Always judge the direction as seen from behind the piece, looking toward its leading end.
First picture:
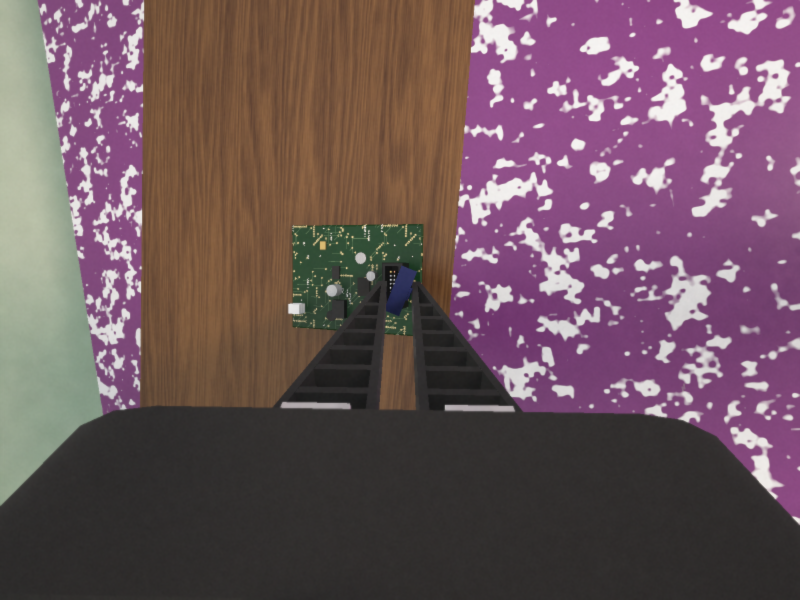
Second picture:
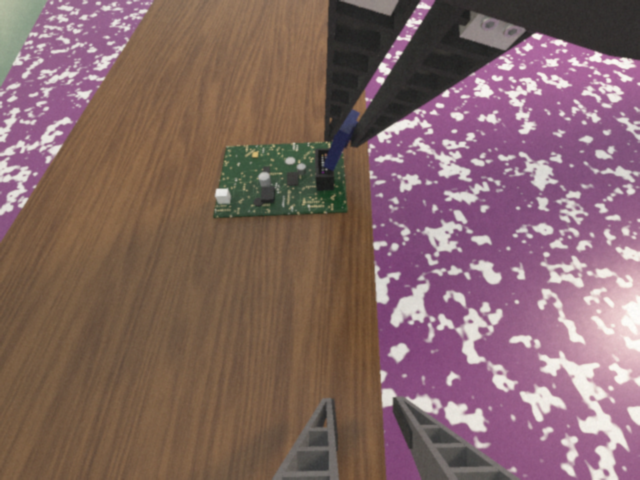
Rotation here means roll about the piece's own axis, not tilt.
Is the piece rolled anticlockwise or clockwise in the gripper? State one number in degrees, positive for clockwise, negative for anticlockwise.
21
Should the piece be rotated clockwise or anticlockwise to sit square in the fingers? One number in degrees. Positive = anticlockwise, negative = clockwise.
21
